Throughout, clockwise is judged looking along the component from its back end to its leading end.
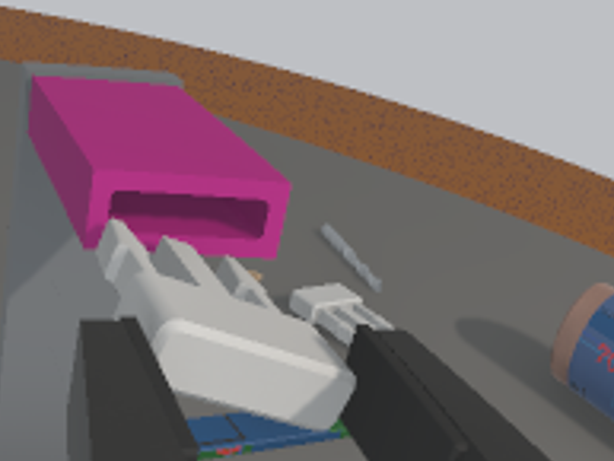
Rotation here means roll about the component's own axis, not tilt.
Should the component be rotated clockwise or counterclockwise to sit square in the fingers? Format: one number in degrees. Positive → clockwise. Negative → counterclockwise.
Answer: -15
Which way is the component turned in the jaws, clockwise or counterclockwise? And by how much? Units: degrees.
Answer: clockwise, 15°
